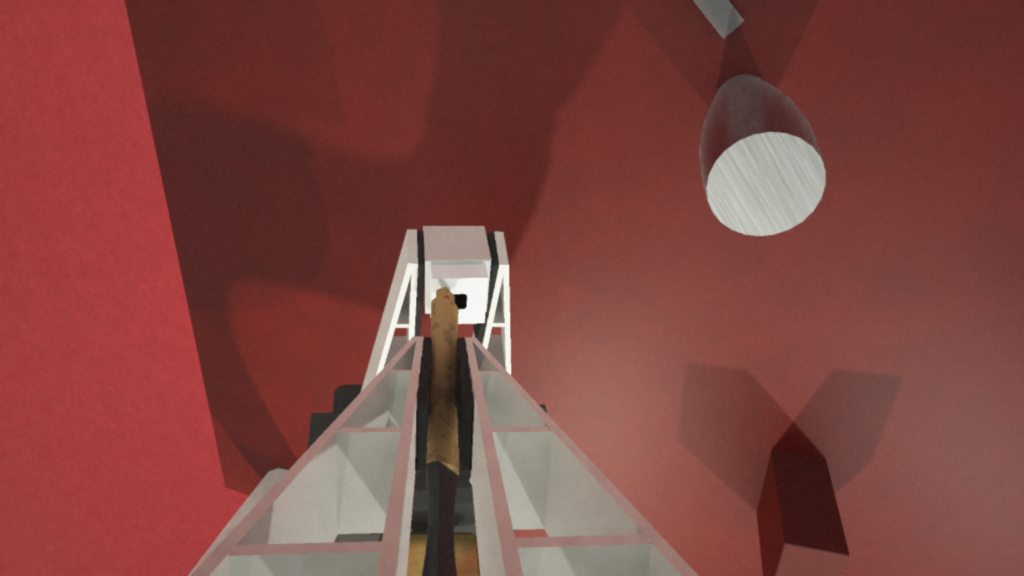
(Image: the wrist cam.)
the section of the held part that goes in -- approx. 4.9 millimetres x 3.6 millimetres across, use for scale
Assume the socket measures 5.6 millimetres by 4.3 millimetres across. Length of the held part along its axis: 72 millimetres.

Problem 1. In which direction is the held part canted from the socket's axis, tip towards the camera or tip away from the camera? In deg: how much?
9.5° towards
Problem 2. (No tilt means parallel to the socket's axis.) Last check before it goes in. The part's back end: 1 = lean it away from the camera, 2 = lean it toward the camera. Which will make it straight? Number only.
2
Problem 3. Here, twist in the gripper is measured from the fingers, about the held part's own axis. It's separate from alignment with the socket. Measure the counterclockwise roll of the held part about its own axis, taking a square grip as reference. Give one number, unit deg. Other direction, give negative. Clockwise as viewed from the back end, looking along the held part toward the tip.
29.7
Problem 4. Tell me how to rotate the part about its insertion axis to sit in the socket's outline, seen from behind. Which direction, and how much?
Clockwise, 29.7 degrees
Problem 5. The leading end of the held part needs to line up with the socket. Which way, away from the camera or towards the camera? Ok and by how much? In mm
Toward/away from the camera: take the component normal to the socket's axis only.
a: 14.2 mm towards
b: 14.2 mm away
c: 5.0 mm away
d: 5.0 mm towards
c
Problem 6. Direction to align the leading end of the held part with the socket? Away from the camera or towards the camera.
Away
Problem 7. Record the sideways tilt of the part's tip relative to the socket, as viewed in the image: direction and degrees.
Right, 5.1°
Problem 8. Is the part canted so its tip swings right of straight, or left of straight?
Right
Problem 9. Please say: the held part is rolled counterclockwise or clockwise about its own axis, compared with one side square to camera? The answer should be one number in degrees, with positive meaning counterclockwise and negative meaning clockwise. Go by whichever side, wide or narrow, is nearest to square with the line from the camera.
28.8
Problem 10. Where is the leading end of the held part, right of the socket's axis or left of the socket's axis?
Left
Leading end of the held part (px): (445, 293)
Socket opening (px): (459, 301)
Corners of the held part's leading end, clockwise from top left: (434, 290), (446, 285), (455, 296), (443, 300)
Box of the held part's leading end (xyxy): [434, 285, 455, 300]
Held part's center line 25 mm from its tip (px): (443, 371)
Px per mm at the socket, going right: 3.6
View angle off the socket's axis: 40.8°
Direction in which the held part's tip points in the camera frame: [-0.06, -0.76, 0.65]
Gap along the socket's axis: 1.6 mm
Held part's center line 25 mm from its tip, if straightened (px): (451, 359)
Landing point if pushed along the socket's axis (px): (444, 289)
